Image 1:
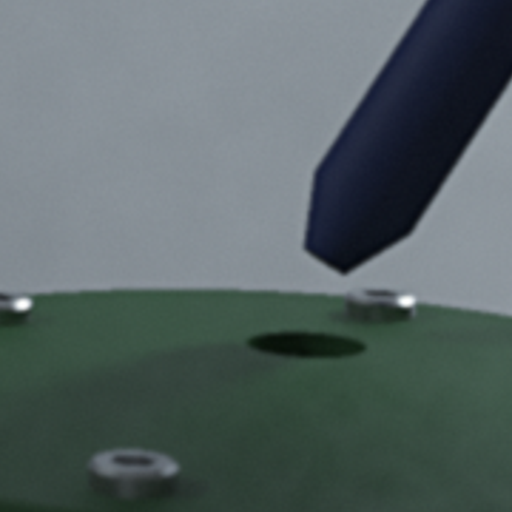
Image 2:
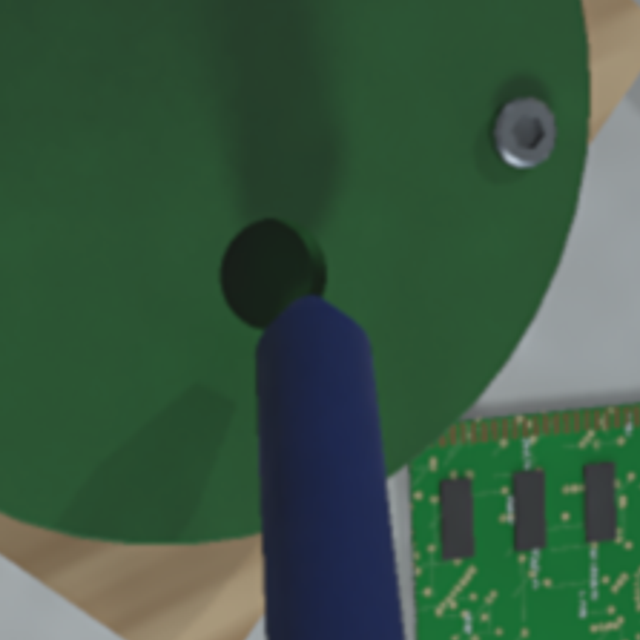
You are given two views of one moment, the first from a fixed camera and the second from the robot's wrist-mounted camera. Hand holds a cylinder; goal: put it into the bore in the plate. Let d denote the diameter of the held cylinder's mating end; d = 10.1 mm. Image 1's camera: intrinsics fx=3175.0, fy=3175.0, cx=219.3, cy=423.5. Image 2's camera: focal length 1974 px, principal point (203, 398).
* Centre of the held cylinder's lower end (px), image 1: (323, 262)
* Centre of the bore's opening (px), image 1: (306, 344)
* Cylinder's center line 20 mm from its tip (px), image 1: (450, 68)
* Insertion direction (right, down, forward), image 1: [-0.04, 0.97, 0.24]
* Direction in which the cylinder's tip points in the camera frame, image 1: [-0.55, 0.84, -0.03]
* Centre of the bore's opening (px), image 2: (273, 274)
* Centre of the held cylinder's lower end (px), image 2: (310, 316)
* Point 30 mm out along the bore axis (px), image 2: (402, 295)
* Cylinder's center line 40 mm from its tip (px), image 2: (334, 629)
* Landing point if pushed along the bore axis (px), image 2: (285, 311)
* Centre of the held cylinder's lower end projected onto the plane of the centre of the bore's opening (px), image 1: (320, 337)
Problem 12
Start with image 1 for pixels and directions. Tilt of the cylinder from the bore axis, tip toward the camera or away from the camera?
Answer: Toward
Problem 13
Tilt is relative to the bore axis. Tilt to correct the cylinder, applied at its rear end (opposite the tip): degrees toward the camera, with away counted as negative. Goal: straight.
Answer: 17°
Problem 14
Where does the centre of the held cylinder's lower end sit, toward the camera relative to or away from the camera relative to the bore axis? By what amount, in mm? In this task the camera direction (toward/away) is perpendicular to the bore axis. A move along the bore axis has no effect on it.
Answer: Away, 3 mm
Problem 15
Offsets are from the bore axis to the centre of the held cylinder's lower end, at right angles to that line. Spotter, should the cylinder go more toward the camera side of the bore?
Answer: Yes
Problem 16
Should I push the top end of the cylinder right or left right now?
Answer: Left
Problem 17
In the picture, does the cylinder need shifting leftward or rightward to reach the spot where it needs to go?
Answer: It needs shifting leftward.
